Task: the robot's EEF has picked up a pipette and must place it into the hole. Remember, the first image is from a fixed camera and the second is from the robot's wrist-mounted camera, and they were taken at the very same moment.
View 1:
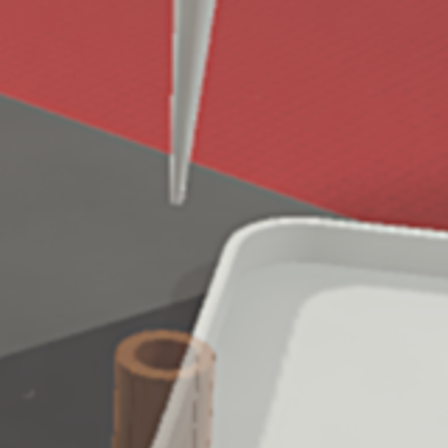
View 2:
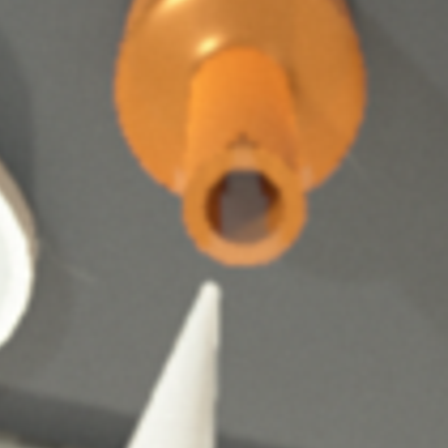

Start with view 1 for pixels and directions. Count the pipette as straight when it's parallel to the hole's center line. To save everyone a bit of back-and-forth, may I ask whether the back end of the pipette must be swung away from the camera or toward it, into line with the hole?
Toward

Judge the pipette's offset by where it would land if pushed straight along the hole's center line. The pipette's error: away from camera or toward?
Away from the camera.

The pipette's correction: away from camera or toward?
Toward the camera.

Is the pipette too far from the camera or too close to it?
Too far from the camera, by 4.2 mm.

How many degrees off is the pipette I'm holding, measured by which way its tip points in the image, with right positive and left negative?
-3°
